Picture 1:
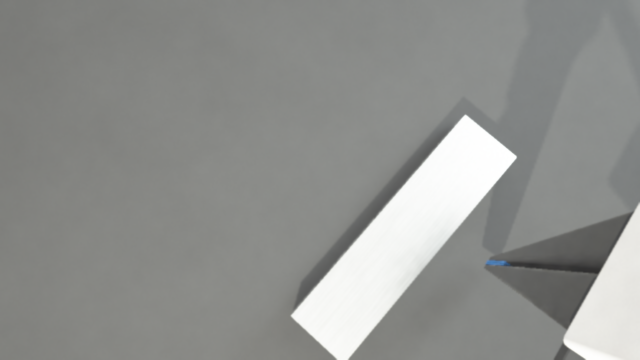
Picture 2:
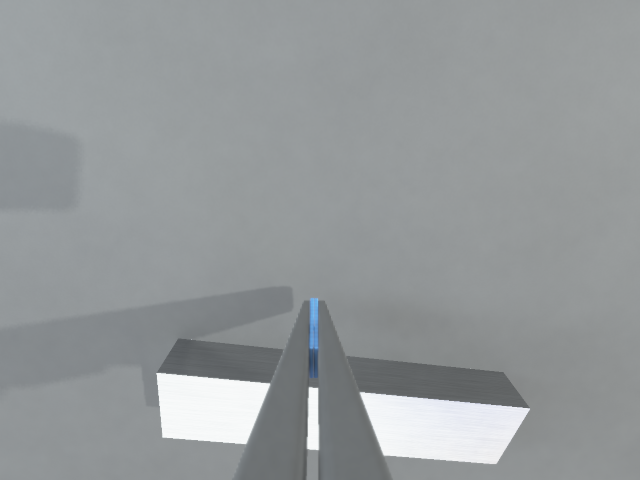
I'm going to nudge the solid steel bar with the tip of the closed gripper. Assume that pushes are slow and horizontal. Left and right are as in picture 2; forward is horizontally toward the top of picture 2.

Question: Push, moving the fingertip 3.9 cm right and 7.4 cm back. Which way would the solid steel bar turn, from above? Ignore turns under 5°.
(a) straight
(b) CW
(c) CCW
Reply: b

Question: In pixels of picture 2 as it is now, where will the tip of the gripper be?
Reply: (389, 426)

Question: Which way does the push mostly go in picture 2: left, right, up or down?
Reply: down

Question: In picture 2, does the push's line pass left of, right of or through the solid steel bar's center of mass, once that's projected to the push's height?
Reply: Right of it

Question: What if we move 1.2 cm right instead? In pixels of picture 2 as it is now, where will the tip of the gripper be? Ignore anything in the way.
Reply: (343, 311)
